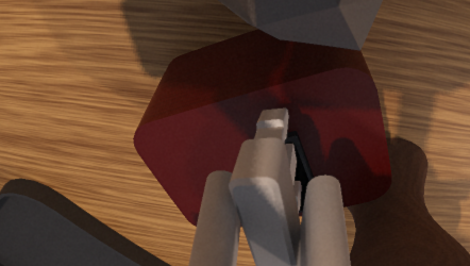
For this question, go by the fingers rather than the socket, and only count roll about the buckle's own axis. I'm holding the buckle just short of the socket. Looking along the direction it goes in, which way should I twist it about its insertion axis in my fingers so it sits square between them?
Clockwise

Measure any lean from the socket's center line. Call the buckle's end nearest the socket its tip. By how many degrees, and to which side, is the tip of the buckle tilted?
6° to the right

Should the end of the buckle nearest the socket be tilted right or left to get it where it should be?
left

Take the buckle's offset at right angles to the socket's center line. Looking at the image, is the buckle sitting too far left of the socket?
Yes

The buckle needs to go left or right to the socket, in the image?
Right

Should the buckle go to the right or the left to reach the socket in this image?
The right

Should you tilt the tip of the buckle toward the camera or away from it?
toward

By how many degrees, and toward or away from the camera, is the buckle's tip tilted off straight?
4 degrees, away from the camera.

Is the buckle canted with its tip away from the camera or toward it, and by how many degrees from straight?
Tip away from the camera, 4°

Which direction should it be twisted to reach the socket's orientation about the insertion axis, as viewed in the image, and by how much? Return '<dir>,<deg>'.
counterclockwise,8

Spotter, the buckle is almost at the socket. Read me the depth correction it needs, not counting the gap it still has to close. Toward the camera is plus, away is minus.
-18.1 mm
